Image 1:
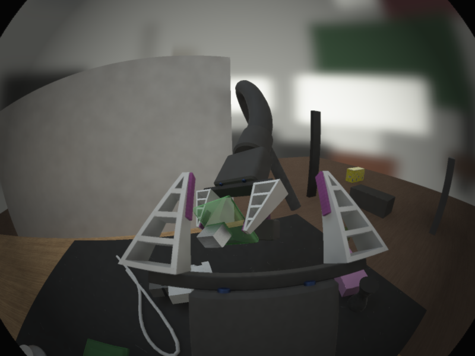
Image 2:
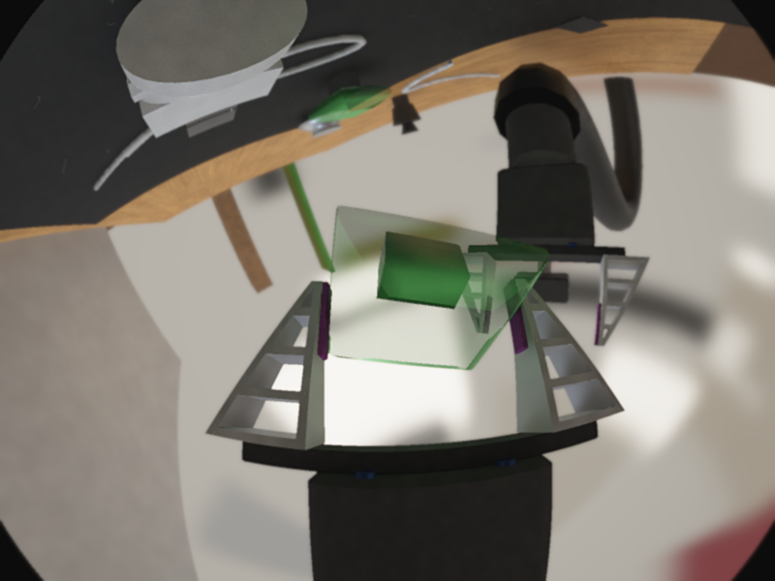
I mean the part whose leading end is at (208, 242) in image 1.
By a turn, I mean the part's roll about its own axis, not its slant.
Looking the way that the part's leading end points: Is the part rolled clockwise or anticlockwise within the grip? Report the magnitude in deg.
Clockwise, 11 degrees
